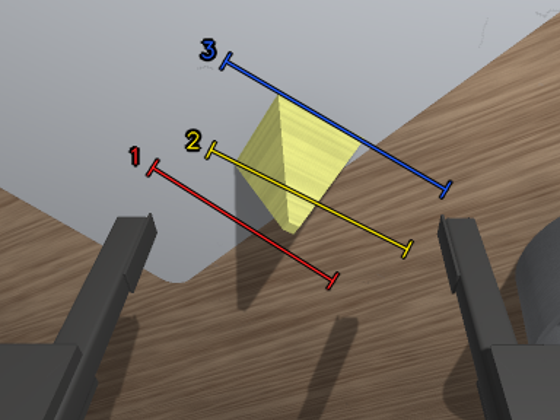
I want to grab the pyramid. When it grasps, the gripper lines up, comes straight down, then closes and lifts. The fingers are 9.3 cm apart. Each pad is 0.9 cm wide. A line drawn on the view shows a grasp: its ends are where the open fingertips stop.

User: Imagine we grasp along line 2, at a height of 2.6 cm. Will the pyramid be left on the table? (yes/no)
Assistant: no
